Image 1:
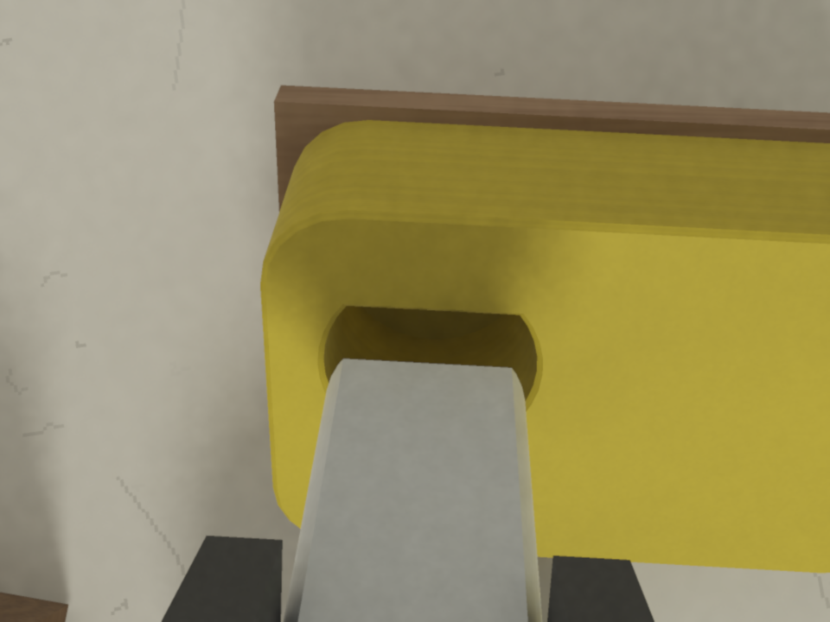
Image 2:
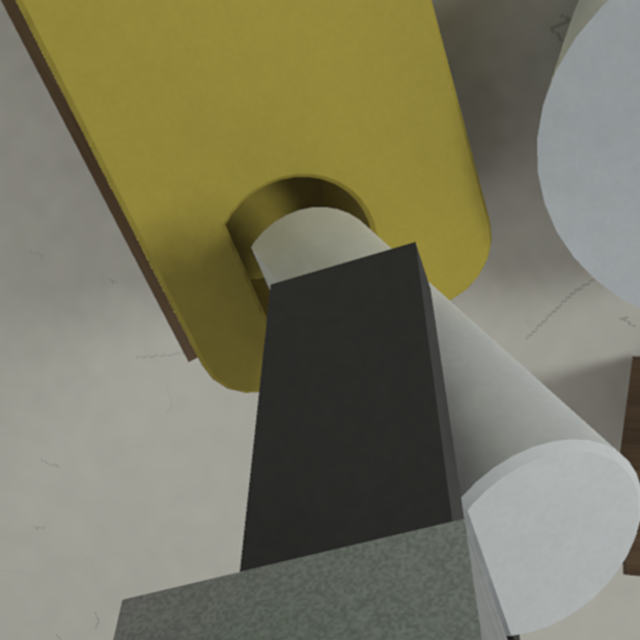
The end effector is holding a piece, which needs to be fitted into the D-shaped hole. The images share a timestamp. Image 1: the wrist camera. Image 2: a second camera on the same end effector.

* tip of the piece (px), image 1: x=425, y=404
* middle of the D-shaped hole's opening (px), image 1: x=429, y=368
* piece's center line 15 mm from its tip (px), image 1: x=420, y=499
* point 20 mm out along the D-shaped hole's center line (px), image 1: x=423, y=486
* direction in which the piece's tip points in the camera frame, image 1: [0.04, -0.56, 0.83]
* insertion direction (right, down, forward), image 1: [0.04, -0.56, 0.83]
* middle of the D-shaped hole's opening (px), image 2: x=297, y=259
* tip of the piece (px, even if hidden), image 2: x=311, y=278
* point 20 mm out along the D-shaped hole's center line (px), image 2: x=341, y=310
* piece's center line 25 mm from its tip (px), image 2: x=373, y=350
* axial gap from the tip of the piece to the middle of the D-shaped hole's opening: 7 mm
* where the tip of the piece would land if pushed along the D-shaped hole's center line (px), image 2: x=296, y=261
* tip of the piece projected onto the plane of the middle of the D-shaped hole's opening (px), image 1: x=427, y=366
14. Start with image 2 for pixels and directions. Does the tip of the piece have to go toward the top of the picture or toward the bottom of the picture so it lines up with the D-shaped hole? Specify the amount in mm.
0 mm
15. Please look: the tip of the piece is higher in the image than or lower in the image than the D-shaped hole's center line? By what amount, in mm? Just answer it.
0 mm
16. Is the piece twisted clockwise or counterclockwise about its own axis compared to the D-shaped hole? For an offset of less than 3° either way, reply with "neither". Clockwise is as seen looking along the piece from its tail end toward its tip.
neither
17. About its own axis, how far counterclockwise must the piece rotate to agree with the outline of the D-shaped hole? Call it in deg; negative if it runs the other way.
0.0
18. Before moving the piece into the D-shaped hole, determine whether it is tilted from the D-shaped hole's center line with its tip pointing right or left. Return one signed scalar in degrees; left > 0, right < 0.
0.0
